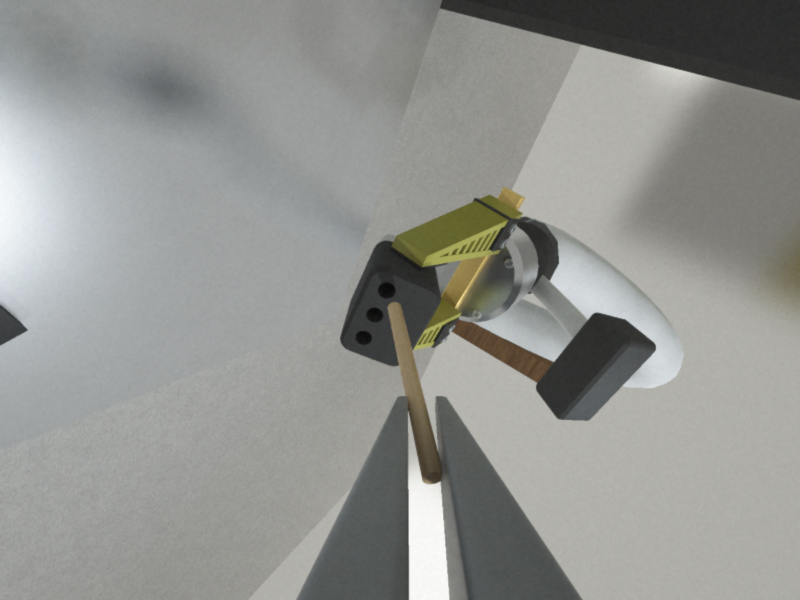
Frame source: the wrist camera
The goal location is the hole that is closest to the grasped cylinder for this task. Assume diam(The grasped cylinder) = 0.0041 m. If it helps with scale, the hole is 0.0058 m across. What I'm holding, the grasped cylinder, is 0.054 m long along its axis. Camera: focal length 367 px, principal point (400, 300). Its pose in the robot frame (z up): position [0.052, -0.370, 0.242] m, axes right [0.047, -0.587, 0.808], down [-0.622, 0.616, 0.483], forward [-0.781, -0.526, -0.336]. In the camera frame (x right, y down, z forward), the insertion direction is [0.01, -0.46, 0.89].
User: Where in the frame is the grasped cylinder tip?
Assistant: (394, 307)
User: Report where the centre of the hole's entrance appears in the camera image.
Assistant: (386, 290)
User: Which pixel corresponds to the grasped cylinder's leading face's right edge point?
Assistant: (401, 307)
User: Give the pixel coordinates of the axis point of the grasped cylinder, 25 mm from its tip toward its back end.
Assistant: (407, 366)
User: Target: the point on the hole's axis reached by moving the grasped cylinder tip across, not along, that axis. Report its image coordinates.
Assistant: (385, 303)
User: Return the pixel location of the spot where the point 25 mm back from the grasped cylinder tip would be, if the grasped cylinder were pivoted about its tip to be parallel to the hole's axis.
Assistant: (391, 357)
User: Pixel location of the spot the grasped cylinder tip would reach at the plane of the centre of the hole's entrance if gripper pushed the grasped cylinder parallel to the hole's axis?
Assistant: (395, 294)
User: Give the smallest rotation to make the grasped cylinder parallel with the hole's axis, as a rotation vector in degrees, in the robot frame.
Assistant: [-9, 7, -3]
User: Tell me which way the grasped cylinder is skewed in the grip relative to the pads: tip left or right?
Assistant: Left
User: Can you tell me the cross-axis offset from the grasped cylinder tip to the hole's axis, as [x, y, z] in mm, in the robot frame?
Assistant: [1.2, 1.1, -2.6]
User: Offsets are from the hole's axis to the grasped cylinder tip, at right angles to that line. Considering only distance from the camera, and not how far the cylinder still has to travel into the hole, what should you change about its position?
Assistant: Move it closer to the camera
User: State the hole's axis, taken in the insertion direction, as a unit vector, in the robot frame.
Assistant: [-0.40, -0.76, -0.51]
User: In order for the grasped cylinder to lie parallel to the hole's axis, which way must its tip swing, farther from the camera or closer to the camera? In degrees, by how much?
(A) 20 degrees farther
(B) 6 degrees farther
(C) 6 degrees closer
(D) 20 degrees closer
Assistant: B
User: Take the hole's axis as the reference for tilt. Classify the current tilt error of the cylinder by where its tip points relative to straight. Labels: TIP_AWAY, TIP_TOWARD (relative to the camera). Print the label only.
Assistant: TIP_TOWARD
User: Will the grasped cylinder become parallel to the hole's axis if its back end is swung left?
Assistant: Yes
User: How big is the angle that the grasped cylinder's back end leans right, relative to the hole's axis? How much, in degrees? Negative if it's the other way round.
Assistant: 10
